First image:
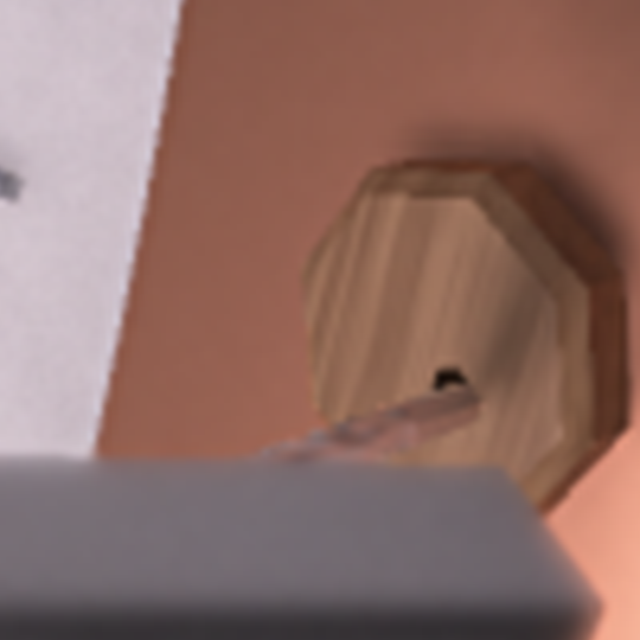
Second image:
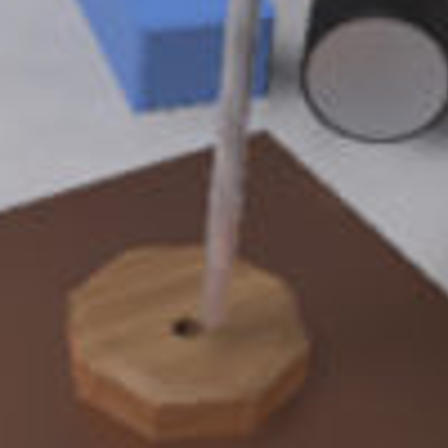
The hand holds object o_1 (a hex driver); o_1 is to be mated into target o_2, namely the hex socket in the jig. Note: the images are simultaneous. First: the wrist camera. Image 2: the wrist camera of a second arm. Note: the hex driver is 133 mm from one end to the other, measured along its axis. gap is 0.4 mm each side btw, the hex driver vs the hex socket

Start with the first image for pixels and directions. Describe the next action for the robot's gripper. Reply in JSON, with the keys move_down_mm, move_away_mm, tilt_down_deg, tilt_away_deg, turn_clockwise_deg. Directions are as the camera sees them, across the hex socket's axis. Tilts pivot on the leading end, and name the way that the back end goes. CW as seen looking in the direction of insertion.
{"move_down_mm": -1.3, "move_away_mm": 3.6, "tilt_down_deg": 1, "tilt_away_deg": 1, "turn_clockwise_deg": 0}
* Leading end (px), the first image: [466, 402]
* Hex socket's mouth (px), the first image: [451, 391]
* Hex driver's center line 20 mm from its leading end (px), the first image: [322, 454]
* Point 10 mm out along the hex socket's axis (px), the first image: [383, 416]
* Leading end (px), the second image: [213, 321]
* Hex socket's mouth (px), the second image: [187, 328]
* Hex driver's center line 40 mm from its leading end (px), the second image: [239, 58]
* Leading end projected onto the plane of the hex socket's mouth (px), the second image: [212, 340]
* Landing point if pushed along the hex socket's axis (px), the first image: [487, 394]
